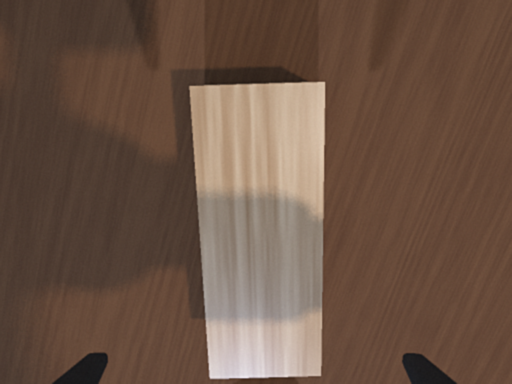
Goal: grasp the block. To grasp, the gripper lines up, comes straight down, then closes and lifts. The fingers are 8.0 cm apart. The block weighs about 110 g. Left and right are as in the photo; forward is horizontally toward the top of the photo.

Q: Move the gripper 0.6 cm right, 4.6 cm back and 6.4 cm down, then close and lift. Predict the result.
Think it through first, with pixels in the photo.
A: Open fingertips: (179, 352) and (356, 352)
Their height above the table: 1.3 cm
Way in: clear.
Between the pads: nothing. They close 0.6 cm to the side of it.
Answer: The fingers miss it, and close on air.

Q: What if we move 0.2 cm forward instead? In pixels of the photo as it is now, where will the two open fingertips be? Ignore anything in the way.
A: (107, 353) and (402, 353)

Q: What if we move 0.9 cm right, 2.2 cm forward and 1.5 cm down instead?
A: (148, 259) and (420, 259)
